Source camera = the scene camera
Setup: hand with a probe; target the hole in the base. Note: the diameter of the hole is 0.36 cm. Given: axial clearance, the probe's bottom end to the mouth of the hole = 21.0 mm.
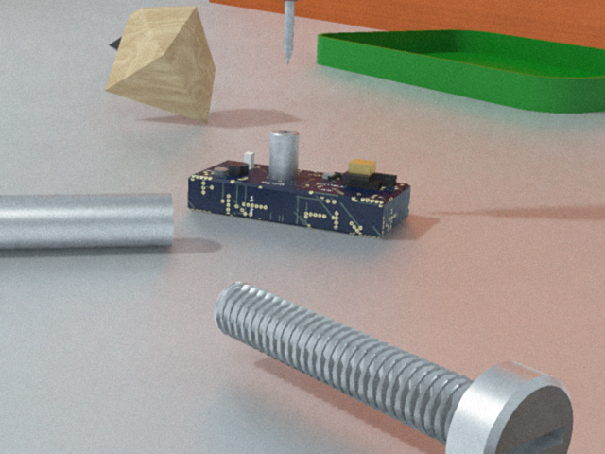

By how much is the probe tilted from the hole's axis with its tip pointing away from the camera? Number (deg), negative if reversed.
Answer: 0.0

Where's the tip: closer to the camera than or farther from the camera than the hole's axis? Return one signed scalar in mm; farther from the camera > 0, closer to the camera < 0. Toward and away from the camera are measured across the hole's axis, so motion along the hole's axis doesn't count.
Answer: 0.0
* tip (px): (287, 64)
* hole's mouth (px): (284, 132)
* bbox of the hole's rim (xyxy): [279, 131, 290, 133]
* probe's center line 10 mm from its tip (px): (288, 31)
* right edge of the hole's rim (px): (290, 132)
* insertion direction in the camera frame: [-0.04, 0.96, 0.27]
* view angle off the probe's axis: 82.7°
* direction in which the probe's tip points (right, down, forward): [-0.04, 0.96, 0.27]
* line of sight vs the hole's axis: 79.2°
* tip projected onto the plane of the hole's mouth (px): (284, 132)
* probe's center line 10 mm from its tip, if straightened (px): (288, 31)
